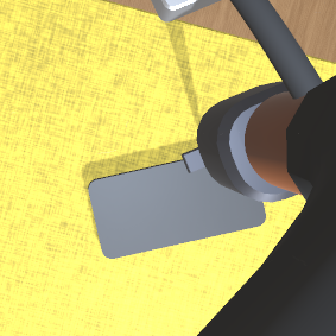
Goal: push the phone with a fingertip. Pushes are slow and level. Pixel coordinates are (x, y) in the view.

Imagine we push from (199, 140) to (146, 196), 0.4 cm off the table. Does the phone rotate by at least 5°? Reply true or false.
true
